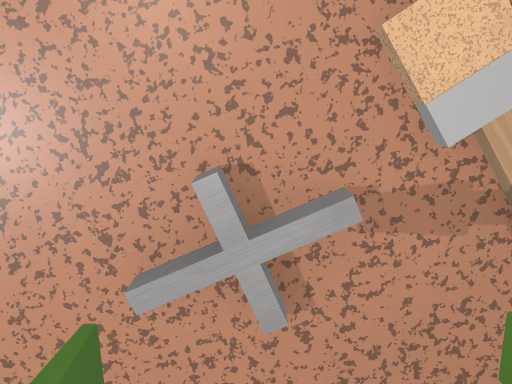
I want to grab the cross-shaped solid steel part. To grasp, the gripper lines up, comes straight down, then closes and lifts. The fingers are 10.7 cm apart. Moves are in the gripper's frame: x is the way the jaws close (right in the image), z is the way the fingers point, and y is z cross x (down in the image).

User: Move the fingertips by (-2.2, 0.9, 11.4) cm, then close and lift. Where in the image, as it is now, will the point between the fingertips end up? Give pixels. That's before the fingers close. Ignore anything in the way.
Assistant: (234, 241)

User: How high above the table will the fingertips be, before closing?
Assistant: 0.9 cm

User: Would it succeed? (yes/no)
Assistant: no

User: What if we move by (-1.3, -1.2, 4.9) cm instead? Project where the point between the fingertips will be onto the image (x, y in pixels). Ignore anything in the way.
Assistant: (251, 247)

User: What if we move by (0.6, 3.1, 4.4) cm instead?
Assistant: (304, 352)

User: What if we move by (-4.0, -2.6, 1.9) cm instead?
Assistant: (161, 239)
